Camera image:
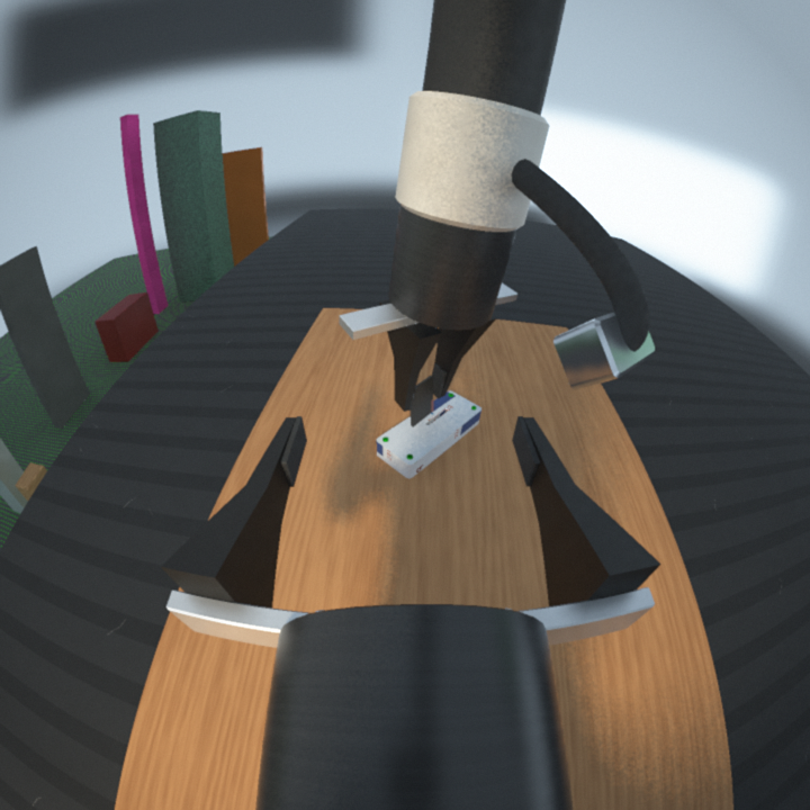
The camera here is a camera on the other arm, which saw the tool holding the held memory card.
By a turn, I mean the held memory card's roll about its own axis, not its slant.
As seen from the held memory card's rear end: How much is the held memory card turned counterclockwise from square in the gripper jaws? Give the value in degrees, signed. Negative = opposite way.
14.0
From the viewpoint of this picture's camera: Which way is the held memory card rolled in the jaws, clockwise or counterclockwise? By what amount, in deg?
Counterclockwise, 14.0°
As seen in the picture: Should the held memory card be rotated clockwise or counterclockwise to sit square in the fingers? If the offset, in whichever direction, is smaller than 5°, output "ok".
Clockwise
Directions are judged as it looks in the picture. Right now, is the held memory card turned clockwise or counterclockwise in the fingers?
Counterclockwise
